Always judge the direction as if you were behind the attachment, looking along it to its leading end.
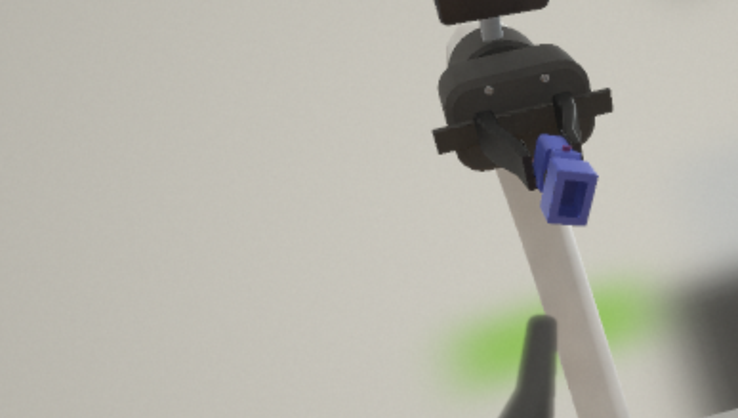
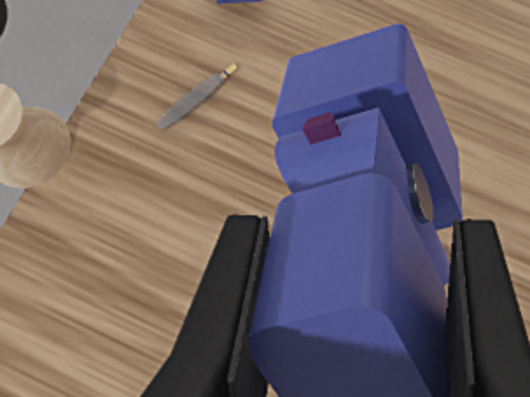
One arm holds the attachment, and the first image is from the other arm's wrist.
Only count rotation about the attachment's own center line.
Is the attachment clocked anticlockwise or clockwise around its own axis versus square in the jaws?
anticlockwise

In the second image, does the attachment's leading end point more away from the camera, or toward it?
away
